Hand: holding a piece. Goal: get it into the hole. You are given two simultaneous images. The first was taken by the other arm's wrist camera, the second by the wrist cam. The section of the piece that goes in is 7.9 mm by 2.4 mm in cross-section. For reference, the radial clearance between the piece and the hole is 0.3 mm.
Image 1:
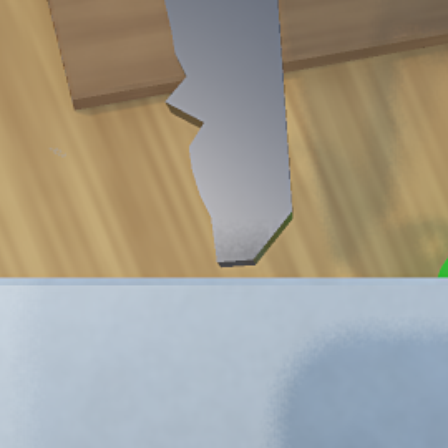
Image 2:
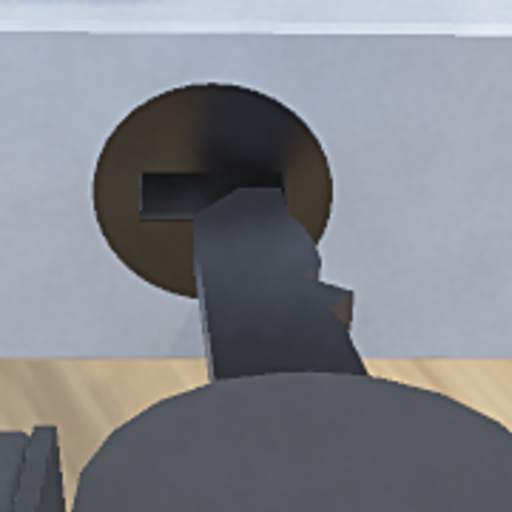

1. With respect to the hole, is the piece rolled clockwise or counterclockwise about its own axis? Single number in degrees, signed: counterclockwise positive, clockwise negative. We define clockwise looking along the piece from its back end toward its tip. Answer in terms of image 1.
-1
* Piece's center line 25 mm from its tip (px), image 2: [311, 485]
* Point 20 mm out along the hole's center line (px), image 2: [215, 388]
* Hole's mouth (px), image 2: [213, 196]
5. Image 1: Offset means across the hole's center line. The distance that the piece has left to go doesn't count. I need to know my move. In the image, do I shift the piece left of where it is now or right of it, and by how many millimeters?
Right of it, 2.6 mm
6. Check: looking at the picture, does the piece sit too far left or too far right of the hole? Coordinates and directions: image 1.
Too far left
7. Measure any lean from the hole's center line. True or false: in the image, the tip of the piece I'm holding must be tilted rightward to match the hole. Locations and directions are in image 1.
False
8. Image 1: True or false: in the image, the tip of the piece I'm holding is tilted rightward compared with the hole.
True
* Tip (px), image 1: [236, 263]
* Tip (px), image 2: [259, 206]
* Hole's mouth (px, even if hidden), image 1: [275, 291]
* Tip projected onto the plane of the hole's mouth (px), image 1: [236, 291]
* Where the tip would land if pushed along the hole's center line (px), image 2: [258, 191]
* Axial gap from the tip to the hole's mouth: 1.8 mm
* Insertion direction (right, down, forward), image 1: [0.00, 1.00, 0.03]
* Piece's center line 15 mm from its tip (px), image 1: [221, 41]
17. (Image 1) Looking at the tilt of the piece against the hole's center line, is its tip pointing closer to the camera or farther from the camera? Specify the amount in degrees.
Closer, 3 degrees
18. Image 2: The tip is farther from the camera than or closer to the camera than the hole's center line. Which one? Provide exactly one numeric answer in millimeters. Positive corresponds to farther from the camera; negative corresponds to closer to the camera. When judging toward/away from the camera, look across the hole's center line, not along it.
-0.2
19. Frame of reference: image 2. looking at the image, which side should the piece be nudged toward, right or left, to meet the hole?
left
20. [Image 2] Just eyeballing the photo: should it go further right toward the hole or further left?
It should go further left.
